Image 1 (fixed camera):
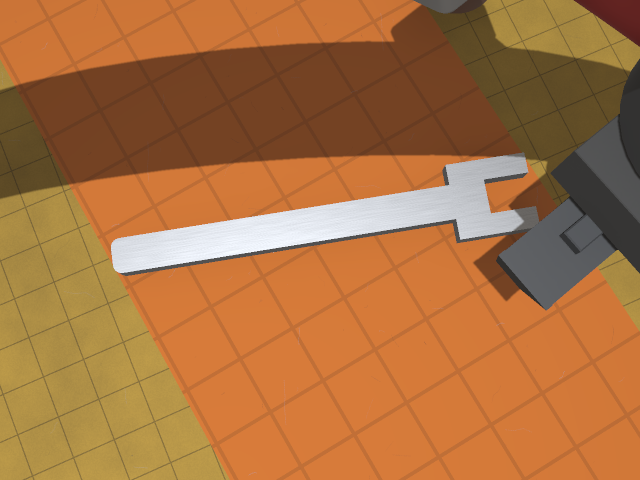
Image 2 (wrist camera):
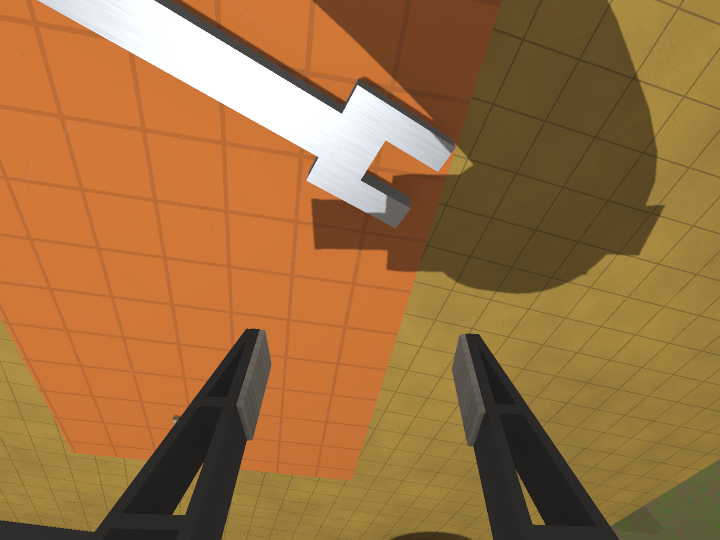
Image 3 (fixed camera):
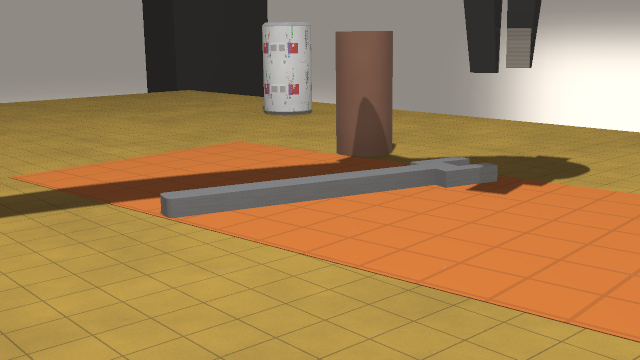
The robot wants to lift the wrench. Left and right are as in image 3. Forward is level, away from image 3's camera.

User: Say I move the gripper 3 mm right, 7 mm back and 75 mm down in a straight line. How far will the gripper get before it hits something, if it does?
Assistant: All the way
